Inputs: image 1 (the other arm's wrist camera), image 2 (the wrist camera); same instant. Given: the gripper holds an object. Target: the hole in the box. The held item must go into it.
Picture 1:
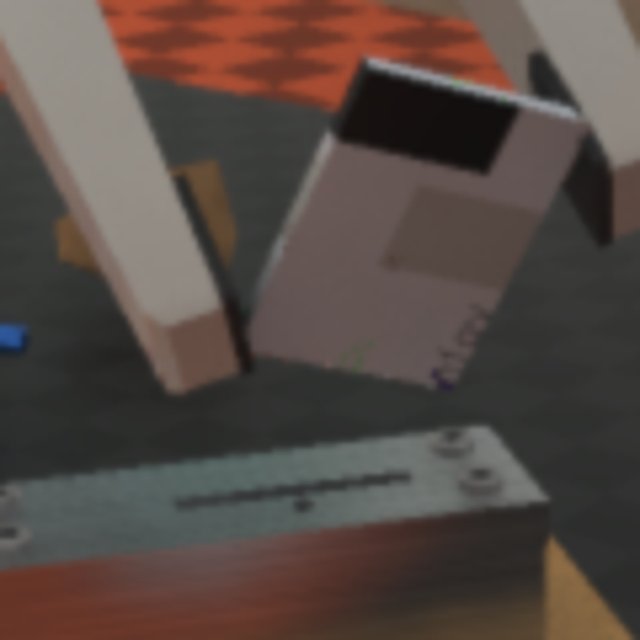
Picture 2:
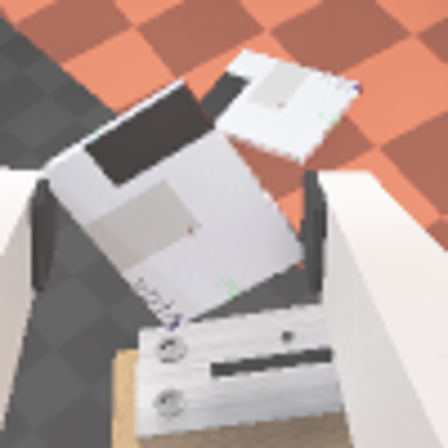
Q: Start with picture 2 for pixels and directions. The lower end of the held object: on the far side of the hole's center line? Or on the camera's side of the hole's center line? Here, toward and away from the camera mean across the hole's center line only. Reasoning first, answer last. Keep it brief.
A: Picture 2: bottom at [238, 290], hole at [289, 359]
Picture 1: bottom at [343, 365], hole at [294, 490]
Let g be the gap along the axis, d the offset away from picture 2's camera, and s the offset to the right in picture 2
s ≈ -4.0 mm
In picture 2 it looks 11.7 mm out along the axis: 0.59 g + 0.81 d + 0.01 s = 11.7
In picture 1 it looks 12.1 mm out along the axis: 0.91 g - 0.38 d - 0.17 s = 12.1
Solving: g = 14.3 mm, d = 4.1 mm
Final answer: far side

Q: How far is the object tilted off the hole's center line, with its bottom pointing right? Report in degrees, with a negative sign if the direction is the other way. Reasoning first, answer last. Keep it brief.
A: Bottom at [238, 290]
30 mm back along its center line: [116, 138]
If it were straight, that would be at [190, 148]
The difference has a component of 69.2 px left
At about 7.62 px/mm, that's 69.2 / 7.62 = 9.1 mm
Its back end leans asin(9.1 / 30) = 18° that way, so its bottom points right
Final answer: 18

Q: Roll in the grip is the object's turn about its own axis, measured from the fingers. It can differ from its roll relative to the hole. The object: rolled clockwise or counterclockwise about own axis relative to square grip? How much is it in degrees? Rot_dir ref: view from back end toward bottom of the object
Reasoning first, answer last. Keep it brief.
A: Across its bottom, its midline runs from [170, 327] to [309, 252]
Square in the fingers, that would run from [170, 328] to [309, 251]
So it's rolled about 1° clockwise
Final answer: clockwise, 1 deg

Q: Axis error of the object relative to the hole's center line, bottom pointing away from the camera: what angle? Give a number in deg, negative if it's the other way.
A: -20
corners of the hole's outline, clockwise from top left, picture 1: [172, 499], [407, 470], [414, 480], [177, 510]
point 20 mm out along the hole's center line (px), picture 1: [287, 305]
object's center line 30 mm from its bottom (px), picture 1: [471, 107]
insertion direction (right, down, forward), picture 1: [0.04, 0.93, 0.36]
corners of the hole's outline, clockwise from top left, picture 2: [209, 363], [370, 340], [372, 355], [209, 378]
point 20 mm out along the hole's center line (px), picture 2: [264, 278]
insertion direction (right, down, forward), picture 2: [0.27, 0.62, 0.74]
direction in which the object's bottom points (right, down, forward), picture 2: [0.58, 0.70, 0.42]
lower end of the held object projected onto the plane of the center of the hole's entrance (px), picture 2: [257, 347]
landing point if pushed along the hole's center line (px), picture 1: [347, 496]

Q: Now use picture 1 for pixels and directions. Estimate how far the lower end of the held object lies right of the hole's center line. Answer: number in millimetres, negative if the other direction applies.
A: 5.4
